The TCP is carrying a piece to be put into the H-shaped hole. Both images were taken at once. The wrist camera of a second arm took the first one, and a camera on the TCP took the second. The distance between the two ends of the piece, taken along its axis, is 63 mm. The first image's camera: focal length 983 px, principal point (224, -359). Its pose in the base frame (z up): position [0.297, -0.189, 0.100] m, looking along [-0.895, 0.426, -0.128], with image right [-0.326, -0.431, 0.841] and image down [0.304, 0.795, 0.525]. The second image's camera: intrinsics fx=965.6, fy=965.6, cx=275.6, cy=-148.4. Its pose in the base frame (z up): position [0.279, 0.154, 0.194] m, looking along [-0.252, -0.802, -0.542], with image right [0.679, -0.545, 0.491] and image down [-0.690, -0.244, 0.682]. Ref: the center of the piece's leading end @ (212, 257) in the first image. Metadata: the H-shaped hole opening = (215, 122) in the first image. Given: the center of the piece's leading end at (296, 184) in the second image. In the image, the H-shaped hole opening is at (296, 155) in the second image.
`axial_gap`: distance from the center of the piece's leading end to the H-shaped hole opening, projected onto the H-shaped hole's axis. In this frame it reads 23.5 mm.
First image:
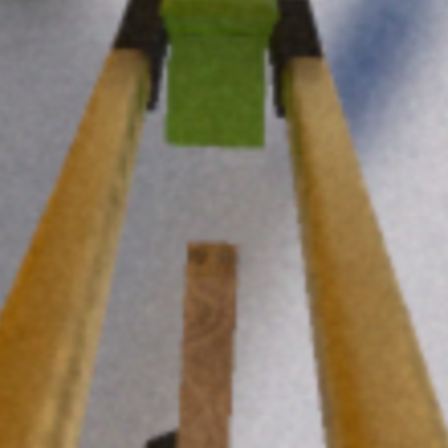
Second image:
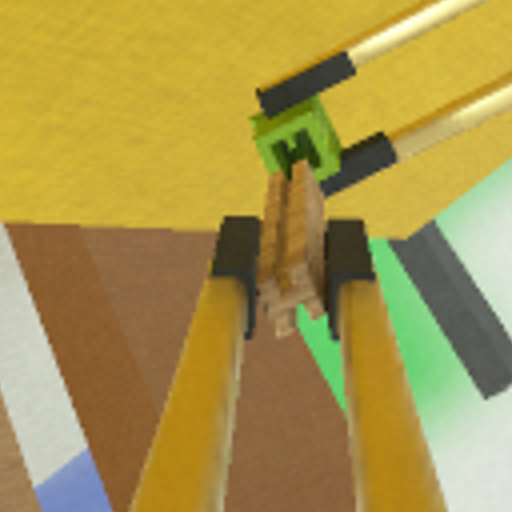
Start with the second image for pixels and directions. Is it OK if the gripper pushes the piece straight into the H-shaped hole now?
Yes. It's lined up and straight, so push it straight in.

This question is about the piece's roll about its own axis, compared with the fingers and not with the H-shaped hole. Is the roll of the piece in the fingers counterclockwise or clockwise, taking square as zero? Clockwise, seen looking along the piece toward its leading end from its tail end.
counterclockwise
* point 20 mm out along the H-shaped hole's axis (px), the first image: (210, 237)
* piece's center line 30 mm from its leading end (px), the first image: (204, 426)
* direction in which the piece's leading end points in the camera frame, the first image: [0.05, -1.00, -0.05]
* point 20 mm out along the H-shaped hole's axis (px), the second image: (296, 178)
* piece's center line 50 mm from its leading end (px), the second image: (292, 269)
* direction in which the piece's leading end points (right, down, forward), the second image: [0.03, 0.07, 1.00]
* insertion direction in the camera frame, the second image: [0.03, 0.06, 1.00]
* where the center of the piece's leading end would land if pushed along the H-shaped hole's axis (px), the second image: (296, 157)
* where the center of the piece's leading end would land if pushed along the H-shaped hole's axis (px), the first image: (217, 122)

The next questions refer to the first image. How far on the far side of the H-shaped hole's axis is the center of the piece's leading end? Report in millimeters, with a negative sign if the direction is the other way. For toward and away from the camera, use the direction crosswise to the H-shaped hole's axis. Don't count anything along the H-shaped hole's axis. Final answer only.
0.1
